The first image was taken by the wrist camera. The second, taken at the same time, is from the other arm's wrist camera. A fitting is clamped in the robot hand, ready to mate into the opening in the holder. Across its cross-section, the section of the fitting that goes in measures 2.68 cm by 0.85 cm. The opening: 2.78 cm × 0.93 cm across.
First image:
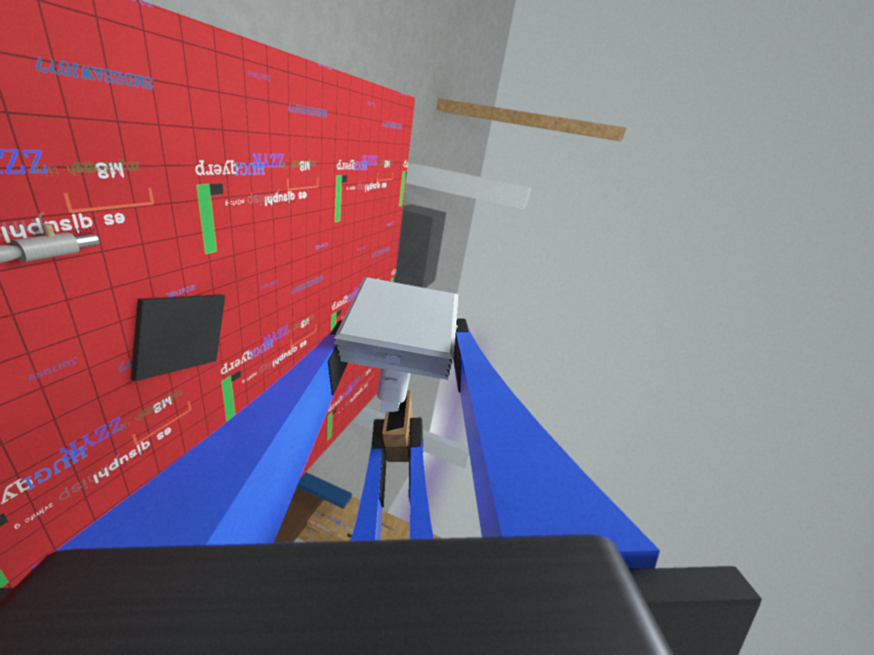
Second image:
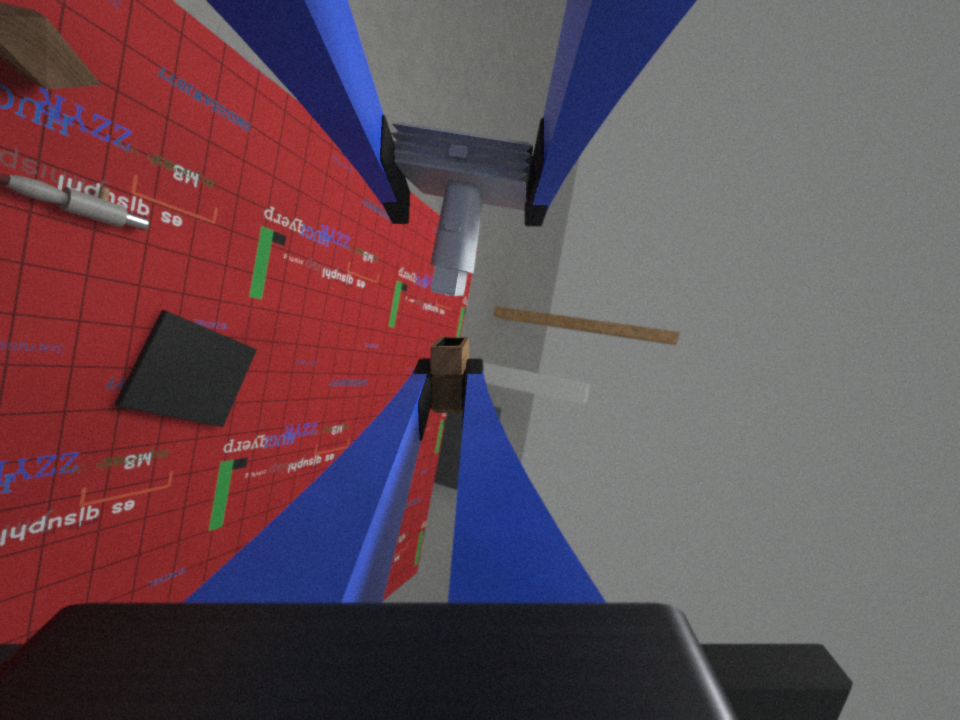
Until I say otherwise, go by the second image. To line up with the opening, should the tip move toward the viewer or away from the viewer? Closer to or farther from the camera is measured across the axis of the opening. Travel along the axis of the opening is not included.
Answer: away

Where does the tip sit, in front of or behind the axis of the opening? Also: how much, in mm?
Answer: 6 mm in front

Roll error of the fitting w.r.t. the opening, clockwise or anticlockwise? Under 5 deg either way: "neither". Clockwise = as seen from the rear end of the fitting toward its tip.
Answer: neither

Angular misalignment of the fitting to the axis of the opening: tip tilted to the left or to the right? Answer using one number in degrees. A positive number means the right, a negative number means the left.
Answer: -10

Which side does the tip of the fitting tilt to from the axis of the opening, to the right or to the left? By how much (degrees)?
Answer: 10 deg left

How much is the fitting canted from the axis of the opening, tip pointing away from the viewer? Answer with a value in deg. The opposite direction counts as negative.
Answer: 1
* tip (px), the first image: x=392, y=394
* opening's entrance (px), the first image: x=397, y=411
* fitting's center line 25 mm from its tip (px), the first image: x=397, y=358
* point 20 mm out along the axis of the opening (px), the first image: x=394, y=385
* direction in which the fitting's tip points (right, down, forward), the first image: [-0.16, 0.79, 0.59]
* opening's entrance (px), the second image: x=451, y=341
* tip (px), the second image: x=448, y=293
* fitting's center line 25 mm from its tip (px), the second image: x=459, y=229
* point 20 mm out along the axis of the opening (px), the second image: x=450, y=293
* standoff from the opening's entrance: 20 mm
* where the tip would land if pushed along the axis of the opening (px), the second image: x=449, y=343
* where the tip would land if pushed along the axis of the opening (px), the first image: x=396, y=419
